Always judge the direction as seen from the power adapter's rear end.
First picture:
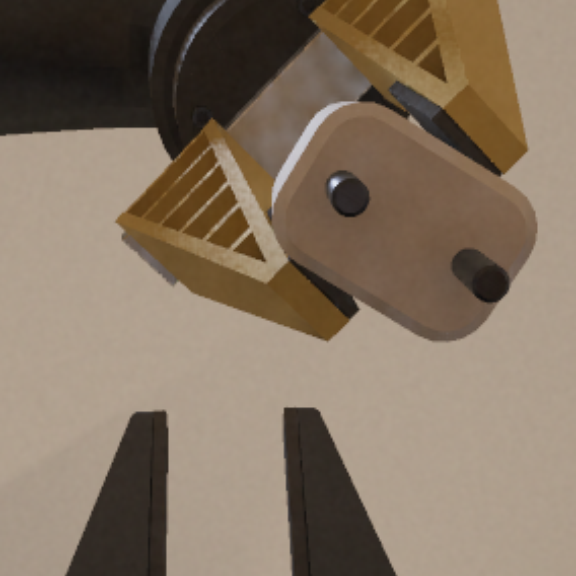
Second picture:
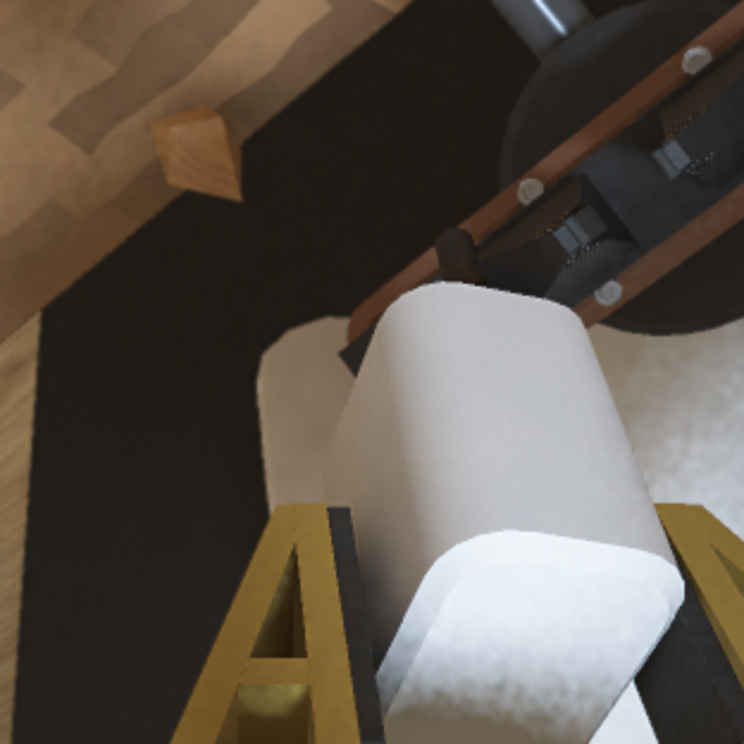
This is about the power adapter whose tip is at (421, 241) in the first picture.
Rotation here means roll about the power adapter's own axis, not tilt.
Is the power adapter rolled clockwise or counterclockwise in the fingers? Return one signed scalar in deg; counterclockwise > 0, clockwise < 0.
-14

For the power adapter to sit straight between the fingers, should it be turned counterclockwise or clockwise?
counterclockwise

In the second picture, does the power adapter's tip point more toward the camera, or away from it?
away
